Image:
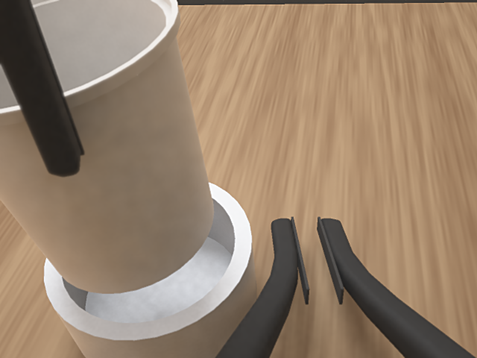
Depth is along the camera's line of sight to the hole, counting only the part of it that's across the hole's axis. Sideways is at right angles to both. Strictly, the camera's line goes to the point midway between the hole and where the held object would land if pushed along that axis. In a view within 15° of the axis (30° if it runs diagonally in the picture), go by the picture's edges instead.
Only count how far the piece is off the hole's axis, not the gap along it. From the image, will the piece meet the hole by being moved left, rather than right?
No

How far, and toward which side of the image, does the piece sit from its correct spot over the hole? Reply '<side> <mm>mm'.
left 1.8mm

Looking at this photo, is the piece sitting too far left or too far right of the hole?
It's sitting too far left.

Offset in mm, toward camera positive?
-2.0 mm

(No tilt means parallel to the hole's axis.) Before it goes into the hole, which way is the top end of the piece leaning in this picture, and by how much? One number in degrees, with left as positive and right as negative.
4°
